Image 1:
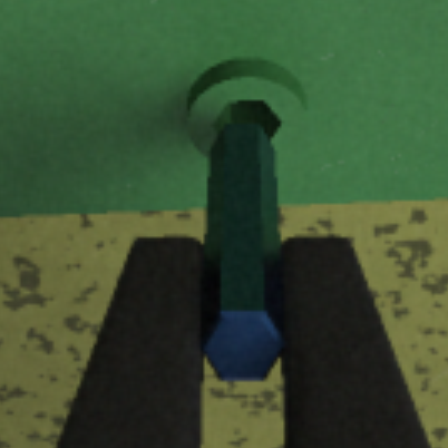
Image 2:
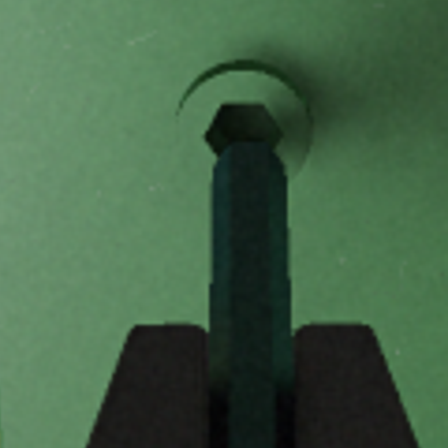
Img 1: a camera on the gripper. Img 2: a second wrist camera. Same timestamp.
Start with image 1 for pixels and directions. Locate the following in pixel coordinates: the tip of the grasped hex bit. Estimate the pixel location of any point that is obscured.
[242, 148]
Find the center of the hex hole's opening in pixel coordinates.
[247, 124]
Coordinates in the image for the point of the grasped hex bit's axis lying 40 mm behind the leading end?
[242, 320]
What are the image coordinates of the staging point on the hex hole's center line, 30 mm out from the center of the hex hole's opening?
[253, 331]
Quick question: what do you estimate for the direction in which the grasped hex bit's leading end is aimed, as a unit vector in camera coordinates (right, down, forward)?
[0.01, -0.22, 0.98]
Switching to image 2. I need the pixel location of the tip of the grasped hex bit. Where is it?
[249, 164]
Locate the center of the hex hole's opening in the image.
[243, 135]
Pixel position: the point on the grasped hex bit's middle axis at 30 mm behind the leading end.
[251, 409]
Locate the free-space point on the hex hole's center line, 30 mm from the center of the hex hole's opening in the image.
[237, 258]
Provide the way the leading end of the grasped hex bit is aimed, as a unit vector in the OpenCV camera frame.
[0.00, -0.57, 0.82]
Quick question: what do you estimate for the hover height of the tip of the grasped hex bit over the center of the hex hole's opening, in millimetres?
5.2 mm
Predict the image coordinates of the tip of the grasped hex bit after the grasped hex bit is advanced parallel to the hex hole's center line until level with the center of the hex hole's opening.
[249, 146]
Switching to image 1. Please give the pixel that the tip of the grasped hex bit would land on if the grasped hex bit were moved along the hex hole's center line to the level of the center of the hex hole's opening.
[241, 117]
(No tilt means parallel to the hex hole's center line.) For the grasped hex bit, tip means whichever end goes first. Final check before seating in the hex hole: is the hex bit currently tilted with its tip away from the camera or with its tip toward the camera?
It is tilted with its tip 21° away from the camera.
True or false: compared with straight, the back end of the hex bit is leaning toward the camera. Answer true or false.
true
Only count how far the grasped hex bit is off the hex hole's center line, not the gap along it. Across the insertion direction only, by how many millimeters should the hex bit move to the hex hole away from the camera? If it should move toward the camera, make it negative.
+1.1 mm
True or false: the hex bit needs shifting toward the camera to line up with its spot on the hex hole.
False
